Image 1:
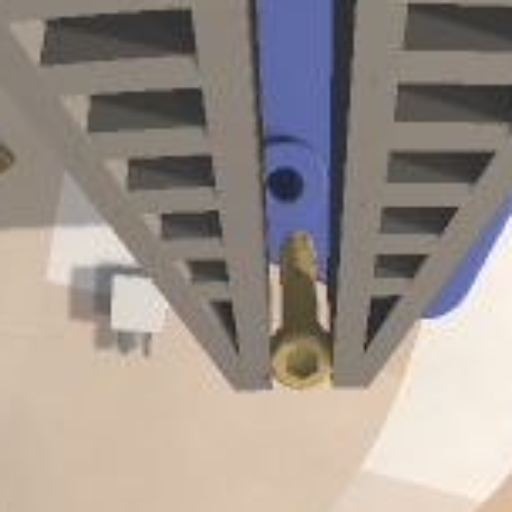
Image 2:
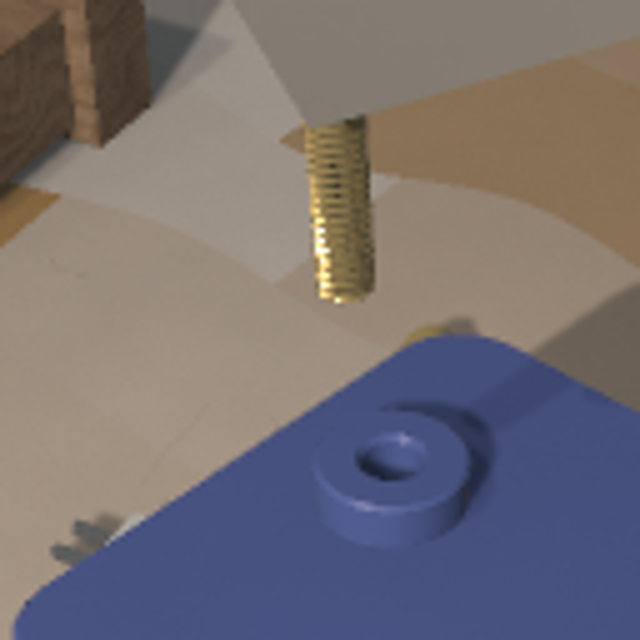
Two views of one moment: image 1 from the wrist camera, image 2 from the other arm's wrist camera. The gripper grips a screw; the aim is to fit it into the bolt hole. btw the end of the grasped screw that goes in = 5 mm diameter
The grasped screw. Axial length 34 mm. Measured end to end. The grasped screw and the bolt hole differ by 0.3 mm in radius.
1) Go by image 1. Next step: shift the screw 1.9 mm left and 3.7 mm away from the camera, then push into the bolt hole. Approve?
Not yet. That move goes the wrong way. Tilt the screw's back end 3.7° toward the camera, pivoting on its tip. Shift the screw 1.9 mm left and 3.7 mm toward the camera. Then push it straight in.
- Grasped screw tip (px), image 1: x=296, y=244
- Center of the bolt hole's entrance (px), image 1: x=283, y=185
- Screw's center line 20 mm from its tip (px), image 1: x=299, y=308
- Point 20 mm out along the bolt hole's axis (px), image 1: x=283, y=227
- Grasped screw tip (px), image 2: x=346, y=287
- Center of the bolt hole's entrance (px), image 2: x=391, y=457
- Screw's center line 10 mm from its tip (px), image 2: x=338, y=170
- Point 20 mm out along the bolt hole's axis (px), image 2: x=397, y=252
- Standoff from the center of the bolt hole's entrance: 17.2 mm
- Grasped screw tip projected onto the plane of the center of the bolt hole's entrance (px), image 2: x=346, y=461
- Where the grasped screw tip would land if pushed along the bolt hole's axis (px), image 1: x=295, y=206
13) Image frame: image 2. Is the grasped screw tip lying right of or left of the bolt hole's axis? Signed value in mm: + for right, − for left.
-4.1
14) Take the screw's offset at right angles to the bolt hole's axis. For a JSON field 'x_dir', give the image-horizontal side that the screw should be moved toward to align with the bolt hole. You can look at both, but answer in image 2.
right
